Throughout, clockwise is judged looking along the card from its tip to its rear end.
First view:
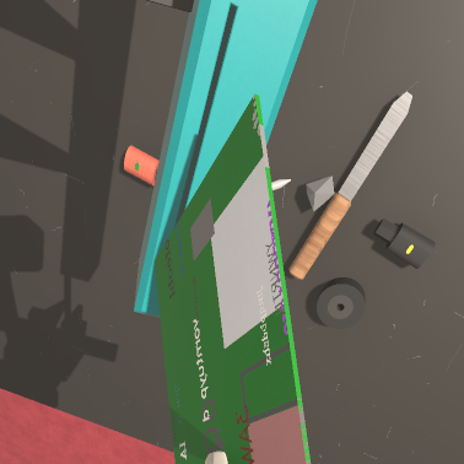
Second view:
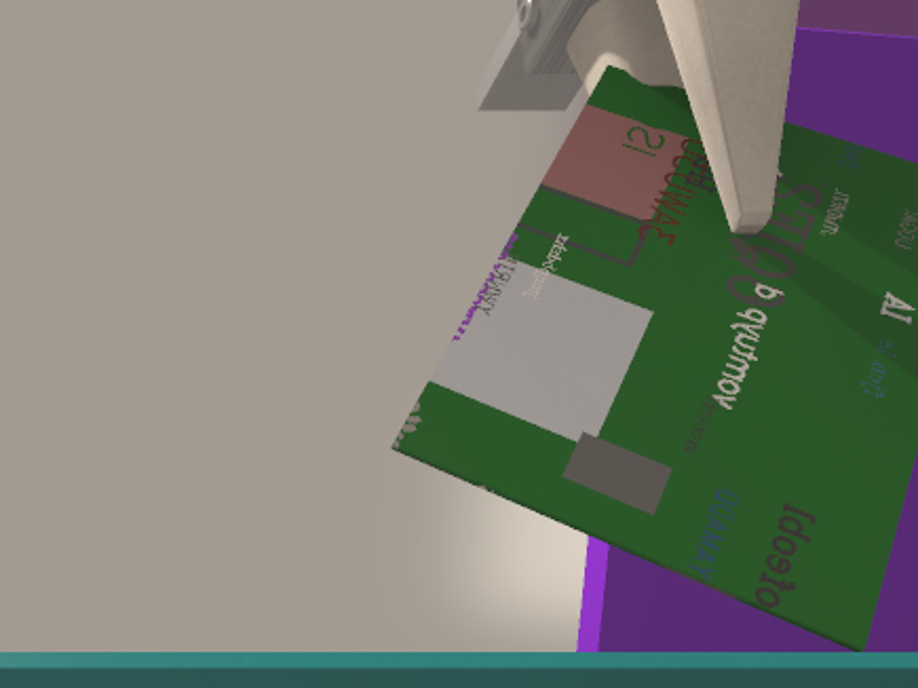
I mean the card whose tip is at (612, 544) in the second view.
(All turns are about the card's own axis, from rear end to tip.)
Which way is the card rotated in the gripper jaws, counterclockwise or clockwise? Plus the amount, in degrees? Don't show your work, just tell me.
Counterclockwise, 9°
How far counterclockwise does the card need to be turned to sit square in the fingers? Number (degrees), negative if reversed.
-9
